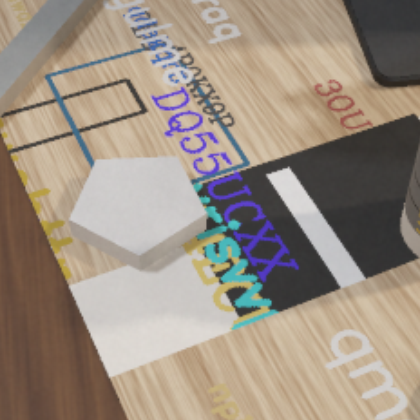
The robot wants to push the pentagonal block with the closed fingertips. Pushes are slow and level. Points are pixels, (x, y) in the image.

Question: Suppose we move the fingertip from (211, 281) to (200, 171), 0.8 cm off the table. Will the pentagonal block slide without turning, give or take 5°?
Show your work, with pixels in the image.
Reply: In the image, it goes mostly up.
The center of mass is at (138, 207).
The push's line passes right of the center of mass.
Pushing up, right of the center of mass, turns it counterclockwise.
Answer: No.
